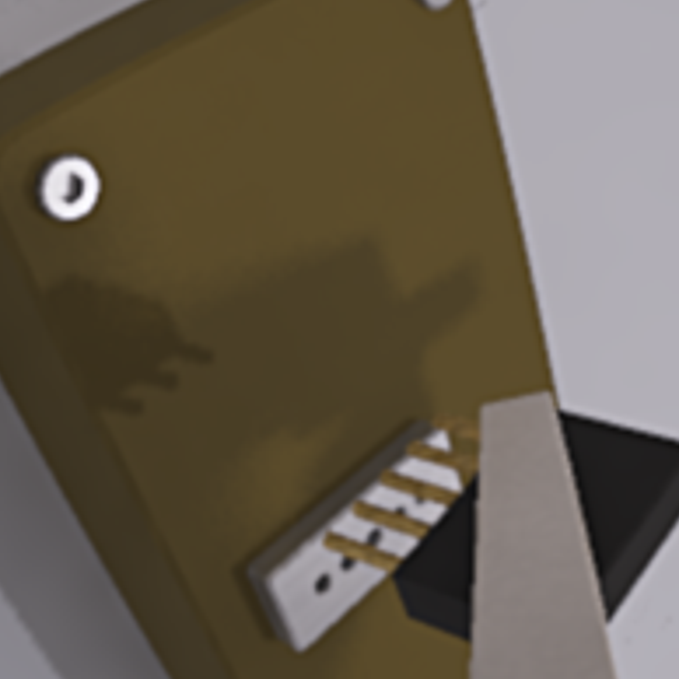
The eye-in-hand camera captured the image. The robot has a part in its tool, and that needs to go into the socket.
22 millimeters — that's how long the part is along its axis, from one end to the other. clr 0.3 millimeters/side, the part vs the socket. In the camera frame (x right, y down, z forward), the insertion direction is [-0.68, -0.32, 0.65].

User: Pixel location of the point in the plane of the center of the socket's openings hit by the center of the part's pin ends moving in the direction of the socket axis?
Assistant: [275, 429]

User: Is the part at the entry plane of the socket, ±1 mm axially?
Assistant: No

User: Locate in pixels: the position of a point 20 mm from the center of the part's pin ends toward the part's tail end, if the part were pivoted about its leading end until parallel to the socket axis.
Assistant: [598, 572]

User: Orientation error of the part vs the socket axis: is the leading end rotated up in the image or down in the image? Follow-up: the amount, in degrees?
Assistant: Down, 5°

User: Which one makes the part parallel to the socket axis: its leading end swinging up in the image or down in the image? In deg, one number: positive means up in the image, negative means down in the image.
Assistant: 5

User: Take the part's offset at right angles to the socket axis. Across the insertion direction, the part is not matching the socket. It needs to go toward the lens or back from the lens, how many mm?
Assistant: Back from the lens, 18 mm.

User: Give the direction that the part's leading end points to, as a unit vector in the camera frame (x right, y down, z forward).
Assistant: [-0.75, -0.26, 0.61]

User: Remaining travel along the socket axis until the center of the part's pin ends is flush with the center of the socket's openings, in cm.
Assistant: 1.3 cm

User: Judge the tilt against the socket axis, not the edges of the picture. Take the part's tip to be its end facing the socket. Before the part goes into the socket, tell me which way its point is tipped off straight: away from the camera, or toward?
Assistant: Toward

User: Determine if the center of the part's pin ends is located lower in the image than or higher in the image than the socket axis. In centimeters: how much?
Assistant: Higher, 0.5 cm

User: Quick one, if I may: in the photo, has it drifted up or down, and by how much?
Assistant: Up, 5 mm

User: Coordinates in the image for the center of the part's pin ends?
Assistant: [385, 478]

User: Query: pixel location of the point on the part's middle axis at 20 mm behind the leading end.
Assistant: [614, 551]
